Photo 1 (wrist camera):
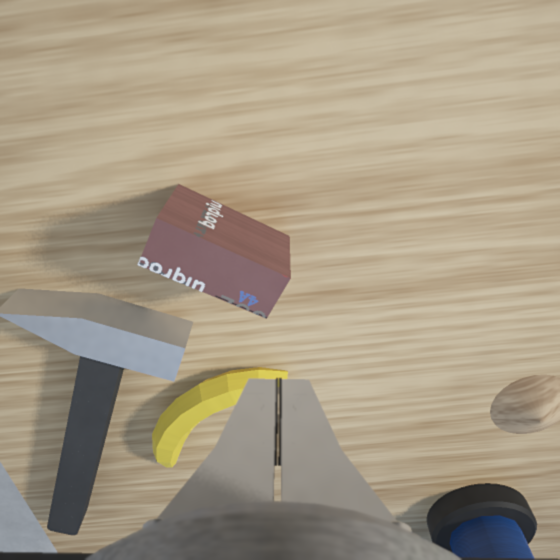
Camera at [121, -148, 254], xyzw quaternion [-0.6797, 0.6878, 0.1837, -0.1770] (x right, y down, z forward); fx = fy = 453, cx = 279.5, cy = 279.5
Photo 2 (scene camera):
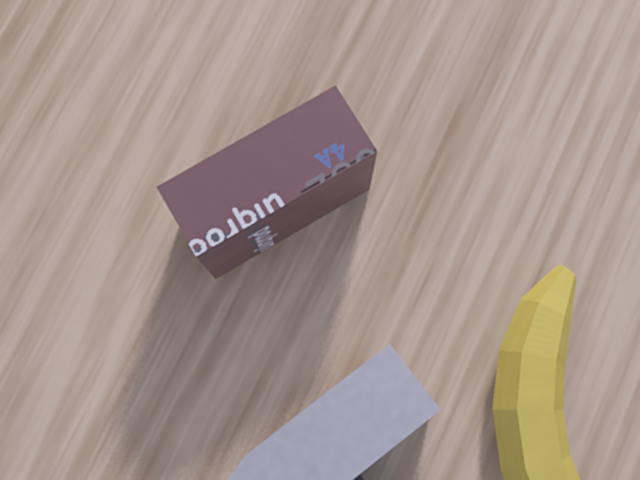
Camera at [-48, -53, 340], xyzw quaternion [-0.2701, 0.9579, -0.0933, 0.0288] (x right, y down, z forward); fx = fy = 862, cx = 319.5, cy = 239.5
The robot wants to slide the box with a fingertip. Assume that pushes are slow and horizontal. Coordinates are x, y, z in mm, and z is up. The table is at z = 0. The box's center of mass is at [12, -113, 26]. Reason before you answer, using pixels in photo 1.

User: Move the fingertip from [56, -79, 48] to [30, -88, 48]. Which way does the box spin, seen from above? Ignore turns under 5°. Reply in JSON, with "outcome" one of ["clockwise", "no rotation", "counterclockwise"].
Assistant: Center of mass: [221, 248]
Path: [137, 183] to [164, 235]
Looking along the push, its line passes 17 mm right of the center of mass.
Pushing on the right turns it counterclockwise.
Answer: {"outcome": "counterclockwise"}
